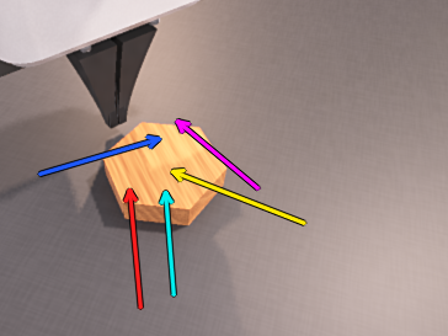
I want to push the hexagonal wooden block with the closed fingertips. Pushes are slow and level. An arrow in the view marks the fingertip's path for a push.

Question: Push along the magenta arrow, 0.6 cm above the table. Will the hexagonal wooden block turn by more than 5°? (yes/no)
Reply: yes
